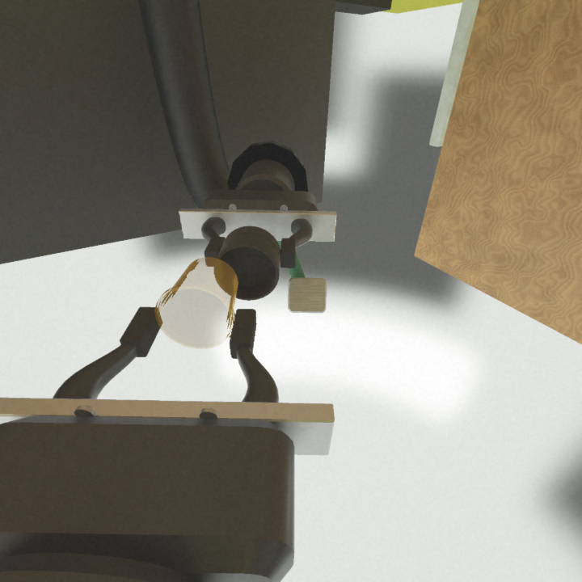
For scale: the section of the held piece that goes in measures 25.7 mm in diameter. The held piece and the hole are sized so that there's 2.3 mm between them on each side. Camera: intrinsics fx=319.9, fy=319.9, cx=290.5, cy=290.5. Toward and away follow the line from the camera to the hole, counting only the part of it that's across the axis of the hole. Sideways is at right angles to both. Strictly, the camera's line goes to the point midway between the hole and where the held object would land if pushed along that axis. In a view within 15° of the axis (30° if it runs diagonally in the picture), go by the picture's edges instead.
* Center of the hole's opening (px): (246, 274)
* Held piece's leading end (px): (211, 280)
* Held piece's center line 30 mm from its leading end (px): (195, 318)
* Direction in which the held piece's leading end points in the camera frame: [0.01, -0.55, 0.84]
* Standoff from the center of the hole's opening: 6 mm
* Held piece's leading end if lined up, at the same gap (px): (244, 280)
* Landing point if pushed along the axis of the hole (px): (214, 274)

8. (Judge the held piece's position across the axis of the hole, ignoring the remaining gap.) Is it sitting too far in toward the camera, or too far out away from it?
Too far out away from it

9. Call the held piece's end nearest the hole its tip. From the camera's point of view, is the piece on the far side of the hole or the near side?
The far side

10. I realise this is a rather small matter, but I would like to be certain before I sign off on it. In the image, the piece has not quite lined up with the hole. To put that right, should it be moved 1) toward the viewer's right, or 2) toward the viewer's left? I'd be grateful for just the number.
1

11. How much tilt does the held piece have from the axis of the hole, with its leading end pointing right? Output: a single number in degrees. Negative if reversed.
0
